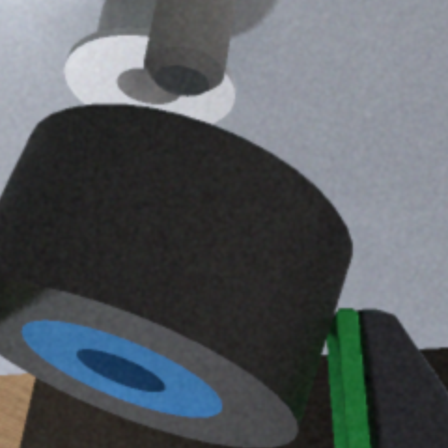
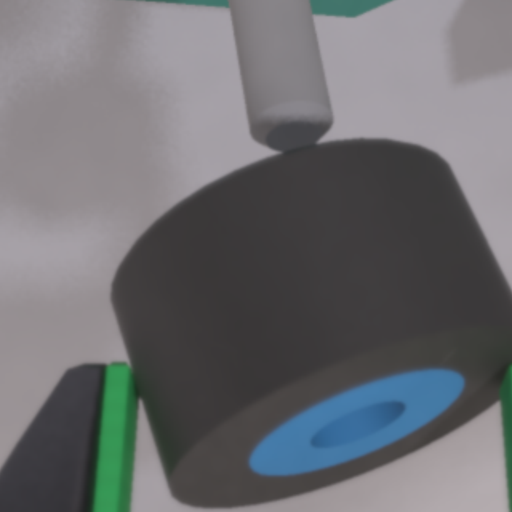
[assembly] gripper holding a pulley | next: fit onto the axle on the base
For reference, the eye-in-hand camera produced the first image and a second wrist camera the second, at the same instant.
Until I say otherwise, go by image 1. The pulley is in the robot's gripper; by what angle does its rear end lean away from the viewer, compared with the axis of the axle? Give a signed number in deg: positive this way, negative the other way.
+1
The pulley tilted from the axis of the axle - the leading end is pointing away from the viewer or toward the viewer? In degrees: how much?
Toward, 1°
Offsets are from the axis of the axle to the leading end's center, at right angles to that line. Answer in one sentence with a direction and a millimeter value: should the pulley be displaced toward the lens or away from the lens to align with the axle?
It should be displaced 1.6 mm toward the lens.
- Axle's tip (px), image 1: (181, 81)
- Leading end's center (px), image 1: (188, 199)
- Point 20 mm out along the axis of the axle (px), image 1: (149, 254)
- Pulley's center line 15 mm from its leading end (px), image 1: (135, 333)
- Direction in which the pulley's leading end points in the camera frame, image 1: [0.35, -0.83, 0.44]
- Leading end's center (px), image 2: (285, 243)
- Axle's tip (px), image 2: (293, 137)
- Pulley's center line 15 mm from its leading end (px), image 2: (342, 384)
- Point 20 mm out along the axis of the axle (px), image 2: (327, 316)
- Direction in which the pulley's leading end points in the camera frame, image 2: [-0.35, -0.82, 0.45]
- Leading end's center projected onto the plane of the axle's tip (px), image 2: (266, 131)
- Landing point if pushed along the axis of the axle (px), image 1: (206, 94)
